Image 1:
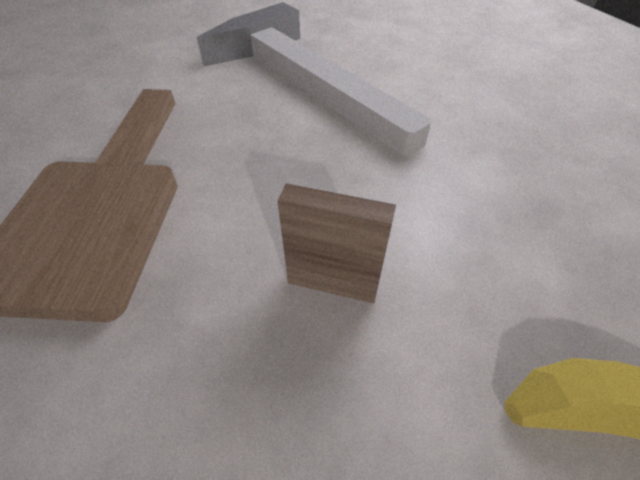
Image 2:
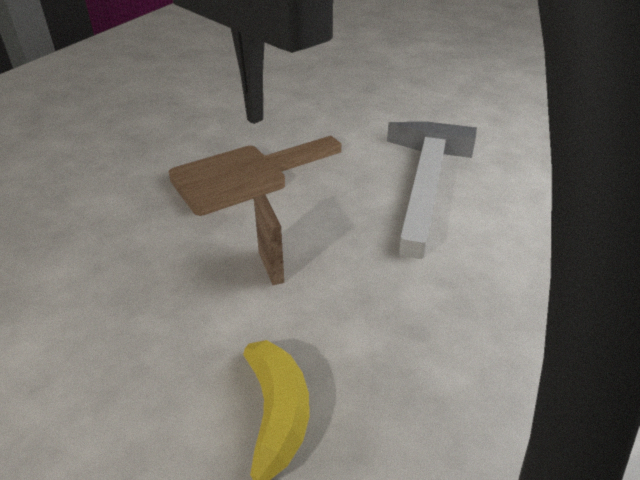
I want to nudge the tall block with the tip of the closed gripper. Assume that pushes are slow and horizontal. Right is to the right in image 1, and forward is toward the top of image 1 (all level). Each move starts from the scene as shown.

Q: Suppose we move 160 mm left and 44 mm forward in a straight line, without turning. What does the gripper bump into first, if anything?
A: Nothing

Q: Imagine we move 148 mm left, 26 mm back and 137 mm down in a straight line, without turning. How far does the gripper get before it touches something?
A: All the way

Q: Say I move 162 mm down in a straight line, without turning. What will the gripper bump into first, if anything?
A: The tall block

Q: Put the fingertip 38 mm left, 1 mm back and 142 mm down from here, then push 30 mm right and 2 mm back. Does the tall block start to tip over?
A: No.

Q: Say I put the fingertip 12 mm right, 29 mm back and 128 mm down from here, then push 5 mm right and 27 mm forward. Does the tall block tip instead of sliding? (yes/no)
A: yes
